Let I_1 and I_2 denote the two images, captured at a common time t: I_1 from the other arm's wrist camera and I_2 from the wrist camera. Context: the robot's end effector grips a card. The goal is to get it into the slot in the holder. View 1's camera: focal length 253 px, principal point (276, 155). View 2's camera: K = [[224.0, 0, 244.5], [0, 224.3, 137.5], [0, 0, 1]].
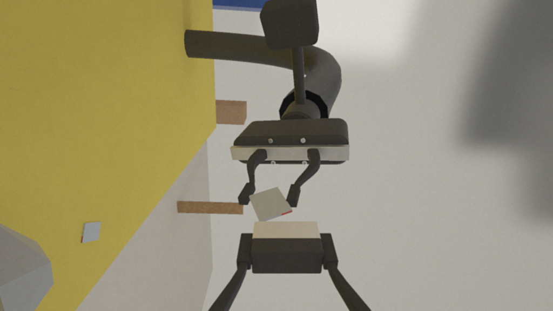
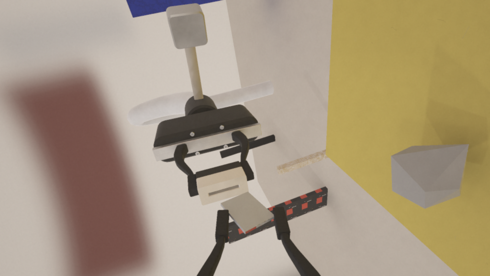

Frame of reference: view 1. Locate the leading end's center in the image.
(276, 216)

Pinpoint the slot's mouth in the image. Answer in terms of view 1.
(285, 232)

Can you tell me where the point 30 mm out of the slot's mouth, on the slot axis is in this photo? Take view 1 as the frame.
(284, 203)

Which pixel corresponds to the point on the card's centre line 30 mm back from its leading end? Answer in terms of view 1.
(264, 193)

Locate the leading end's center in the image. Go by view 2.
(234, 198)

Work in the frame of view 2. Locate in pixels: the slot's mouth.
(224, 190)

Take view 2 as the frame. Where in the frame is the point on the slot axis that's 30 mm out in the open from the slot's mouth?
(231, 217)

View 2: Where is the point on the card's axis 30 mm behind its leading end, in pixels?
(258, 222)

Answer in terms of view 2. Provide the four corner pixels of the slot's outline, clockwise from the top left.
(208, 193), (238, 184), (239, 187), (209, 196)

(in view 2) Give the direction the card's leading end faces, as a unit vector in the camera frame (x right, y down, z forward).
[-0.56, -0.33, 0.76]

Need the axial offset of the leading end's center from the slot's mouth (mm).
13.6 mm

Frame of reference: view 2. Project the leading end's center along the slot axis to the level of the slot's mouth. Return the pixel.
(230, 187)

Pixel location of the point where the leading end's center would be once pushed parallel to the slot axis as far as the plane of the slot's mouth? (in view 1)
(276, 230)

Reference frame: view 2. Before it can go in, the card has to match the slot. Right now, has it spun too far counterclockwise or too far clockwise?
clockwise

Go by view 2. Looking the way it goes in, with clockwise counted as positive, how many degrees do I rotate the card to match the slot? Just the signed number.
-8

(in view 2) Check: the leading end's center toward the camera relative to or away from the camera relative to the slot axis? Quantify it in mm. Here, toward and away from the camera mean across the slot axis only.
toward, 0.9 mm

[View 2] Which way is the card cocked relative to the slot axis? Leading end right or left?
left

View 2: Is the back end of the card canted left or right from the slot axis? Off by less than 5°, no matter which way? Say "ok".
right

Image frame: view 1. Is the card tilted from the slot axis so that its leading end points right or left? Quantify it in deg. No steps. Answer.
right, 19°
